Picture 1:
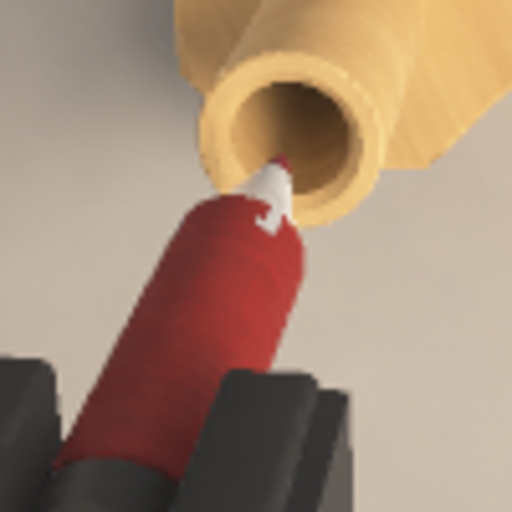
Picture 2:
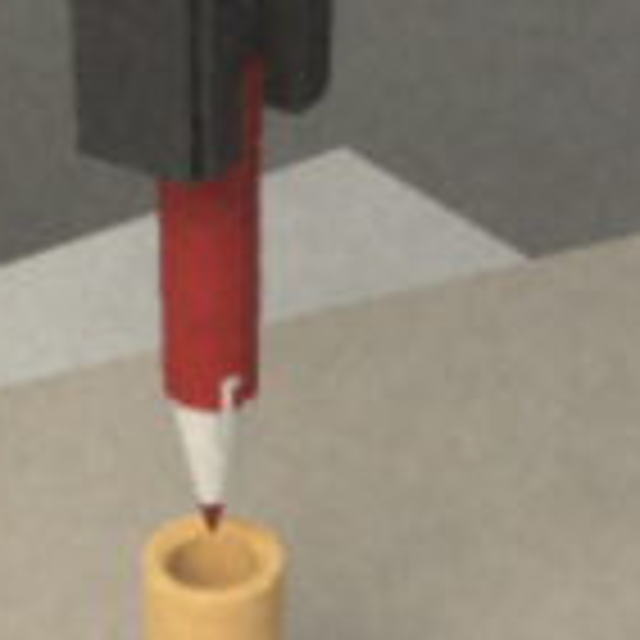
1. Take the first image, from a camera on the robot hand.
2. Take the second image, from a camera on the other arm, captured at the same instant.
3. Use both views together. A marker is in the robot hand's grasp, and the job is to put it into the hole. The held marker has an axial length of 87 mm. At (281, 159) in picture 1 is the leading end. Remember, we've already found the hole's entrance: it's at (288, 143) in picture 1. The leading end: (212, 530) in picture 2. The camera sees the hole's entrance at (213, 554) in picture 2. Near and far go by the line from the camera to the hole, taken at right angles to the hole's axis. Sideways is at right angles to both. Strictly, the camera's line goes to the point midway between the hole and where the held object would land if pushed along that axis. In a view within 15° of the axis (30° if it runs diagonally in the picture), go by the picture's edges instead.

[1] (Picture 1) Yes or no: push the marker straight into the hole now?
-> Yes. It's lined up and straight, so guide it straight in.
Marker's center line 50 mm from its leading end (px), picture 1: (191, 362)
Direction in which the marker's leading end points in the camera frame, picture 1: [0.06, -0.43, 0.90]
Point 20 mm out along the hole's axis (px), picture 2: (212, 451)
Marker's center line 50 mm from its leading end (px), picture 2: (209, 244)
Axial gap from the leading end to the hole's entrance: 0.005 m
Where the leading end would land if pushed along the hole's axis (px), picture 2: (212, 554)
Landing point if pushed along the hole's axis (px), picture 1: (288, 144)
